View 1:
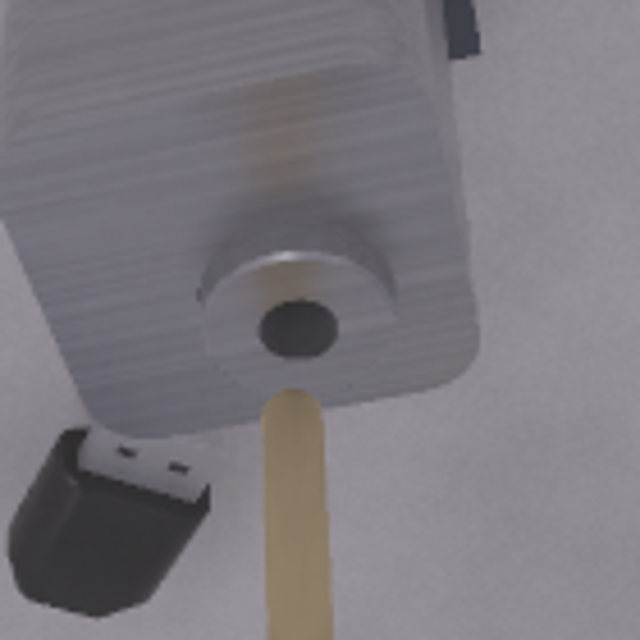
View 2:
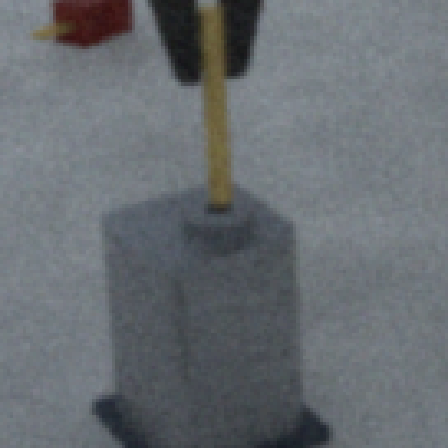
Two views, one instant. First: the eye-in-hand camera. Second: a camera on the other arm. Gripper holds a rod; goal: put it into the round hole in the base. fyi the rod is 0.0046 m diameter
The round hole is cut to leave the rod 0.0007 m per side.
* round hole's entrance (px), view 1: x=298, y=330
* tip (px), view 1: x=291, y=397
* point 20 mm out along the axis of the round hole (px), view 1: x=307, y=538
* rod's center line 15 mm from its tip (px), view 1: x=297, y=551
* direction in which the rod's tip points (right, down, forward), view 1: [-0.02, -0.82, 0.58]
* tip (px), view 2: x=221, y=205
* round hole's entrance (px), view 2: x=218, y=208
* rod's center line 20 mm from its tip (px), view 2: x=215, y=109
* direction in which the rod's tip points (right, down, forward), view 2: [0.05, 0.97, 0.24]
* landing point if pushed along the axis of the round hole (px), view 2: x=221, y=217
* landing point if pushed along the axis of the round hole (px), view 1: x=290, y=372

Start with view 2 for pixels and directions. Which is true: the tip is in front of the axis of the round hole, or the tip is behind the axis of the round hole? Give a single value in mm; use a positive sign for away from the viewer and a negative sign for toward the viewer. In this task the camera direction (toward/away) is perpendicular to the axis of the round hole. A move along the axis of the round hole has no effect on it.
-4.3

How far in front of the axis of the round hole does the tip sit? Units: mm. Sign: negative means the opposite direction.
4.3

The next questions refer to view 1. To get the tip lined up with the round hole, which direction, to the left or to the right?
right

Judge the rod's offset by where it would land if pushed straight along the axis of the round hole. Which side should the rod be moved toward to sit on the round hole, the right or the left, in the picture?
right
